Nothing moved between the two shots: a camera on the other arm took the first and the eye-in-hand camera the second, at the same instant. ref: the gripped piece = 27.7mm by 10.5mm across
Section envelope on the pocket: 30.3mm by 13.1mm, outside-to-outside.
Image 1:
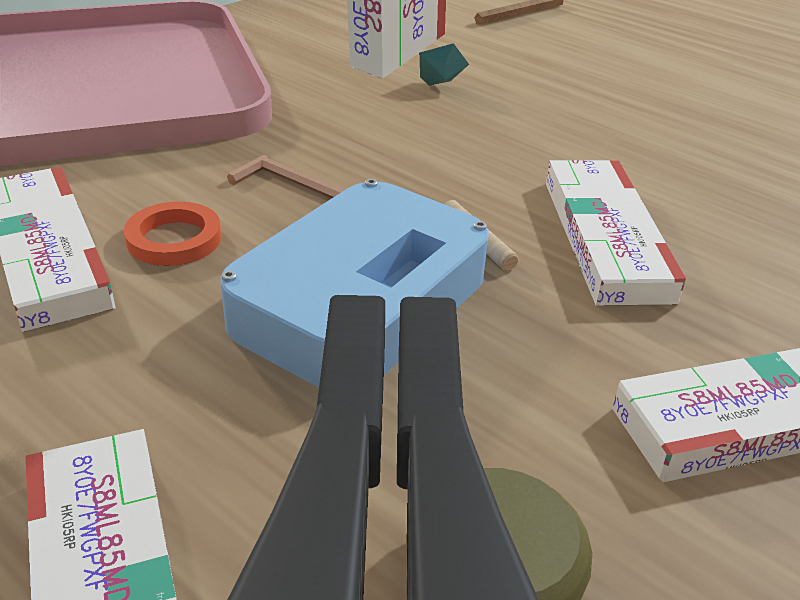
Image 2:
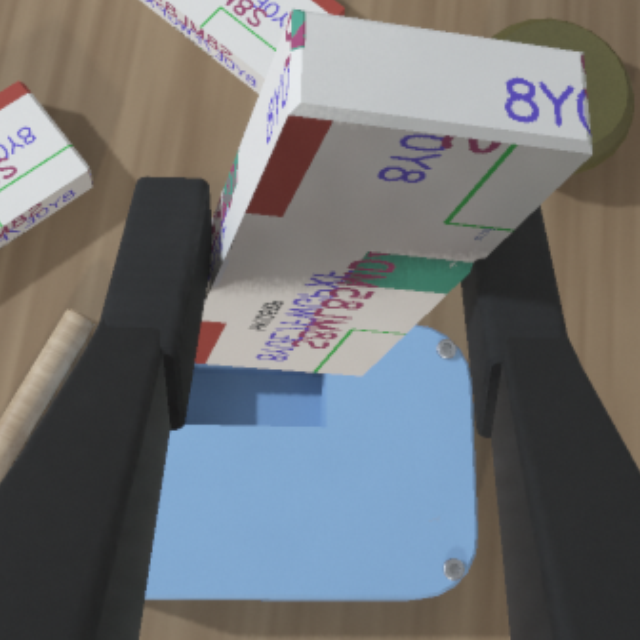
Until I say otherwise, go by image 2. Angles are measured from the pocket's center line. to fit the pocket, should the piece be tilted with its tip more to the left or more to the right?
right
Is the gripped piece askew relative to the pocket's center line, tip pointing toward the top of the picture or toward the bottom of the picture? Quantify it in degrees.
3° down
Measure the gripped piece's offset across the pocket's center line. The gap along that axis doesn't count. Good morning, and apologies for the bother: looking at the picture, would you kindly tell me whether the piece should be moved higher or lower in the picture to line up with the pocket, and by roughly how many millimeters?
Higher, by 3.7 mm
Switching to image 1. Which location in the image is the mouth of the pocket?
x=402, y=256
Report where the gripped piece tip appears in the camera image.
x=398, y=52
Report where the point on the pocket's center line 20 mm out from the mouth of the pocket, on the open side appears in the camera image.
x=405, y=201
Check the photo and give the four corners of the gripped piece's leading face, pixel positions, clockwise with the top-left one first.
x=354, y=68, x=413, y=27, x=440, y=37, x=382, y=79
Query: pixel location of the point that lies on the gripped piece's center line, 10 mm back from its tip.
x=398, y=17
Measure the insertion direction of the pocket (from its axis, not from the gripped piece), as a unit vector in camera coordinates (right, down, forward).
[-0.04, 0.79, 0.61]
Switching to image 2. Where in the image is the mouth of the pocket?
x=253, y=393
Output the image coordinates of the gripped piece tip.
x=272, y=336
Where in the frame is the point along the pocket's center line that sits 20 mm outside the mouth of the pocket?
x=256, y=373
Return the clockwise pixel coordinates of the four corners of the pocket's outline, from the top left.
x=180, y=360, x=326, y=363, x=326, y=427, x=176, y=424
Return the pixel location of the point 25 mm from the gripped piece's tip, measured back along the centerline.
x=308, y=282
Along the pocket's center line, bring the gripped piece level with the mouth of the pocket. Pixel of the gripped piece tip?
x=256, y=411
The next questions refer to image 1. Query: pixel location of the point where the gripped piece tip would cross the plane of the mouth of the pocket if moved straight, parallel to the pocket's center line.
x=390, y=253
